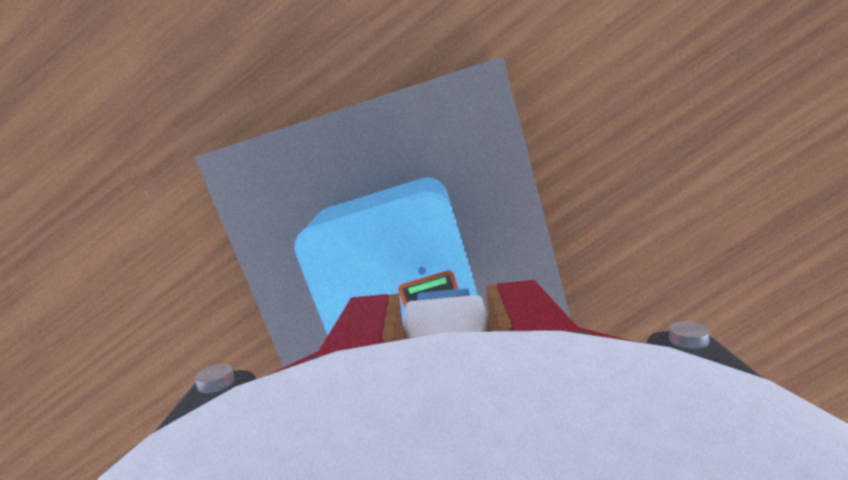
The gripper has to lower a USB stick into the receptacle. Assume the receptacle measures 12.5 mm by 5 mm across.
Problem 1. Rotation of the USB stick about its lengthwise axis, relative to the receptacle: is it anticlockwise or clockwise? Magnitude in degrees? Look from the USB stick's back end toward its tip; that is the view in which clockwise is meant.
12° clockwise
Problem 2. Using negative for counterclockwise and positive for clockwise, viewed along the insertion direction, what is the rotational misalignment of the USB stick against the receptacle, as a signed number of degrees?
+12°
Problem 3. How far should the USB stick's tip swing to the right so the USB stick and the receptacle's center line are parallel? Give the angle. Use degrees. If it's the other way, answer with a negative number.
0
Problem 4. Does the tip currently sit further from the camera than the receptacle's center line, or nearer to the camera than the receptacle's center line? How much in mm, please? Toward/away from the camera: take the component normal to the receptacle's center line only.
0 mm
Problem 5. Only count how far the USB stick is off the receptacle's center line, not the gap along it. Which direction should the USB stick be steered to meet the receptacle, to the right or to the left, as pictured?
It should be steered to the left.
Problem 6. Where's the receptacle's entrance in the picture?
(428, 289)
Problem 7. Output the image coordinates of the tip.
(443, 299)
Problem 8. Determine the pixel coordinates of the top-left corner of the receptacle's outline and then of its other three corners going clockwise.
(401, 287), (449, 273), (455, 291), (407, 305)
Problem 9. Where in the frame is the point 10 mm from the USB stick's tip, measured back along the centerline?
(445, 315)
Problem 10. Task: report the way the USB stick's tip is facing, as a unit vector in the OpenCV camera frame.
[0.01, -0.25, 0.97]
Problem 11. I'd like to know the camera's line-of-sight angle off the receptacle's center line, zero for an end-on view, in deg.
21
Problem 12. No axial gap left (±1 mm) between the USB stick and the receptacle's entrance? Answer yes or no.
No
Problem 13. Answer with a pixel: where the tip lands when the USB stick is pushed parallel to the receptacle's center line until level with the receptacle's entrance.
(442, 288)
